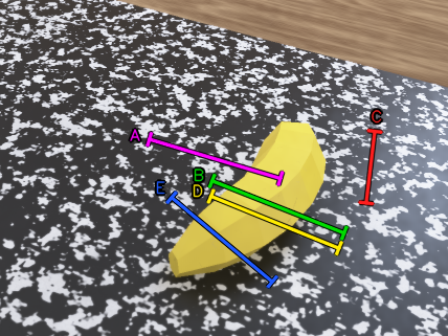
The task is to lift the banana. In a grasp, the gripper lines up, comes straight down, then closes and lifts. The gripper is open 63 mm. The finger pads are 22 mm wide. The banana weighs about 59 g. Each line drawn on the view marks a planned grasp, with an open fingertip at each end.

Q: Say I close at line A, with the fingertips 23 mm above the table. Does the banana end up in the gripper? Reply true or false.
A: false
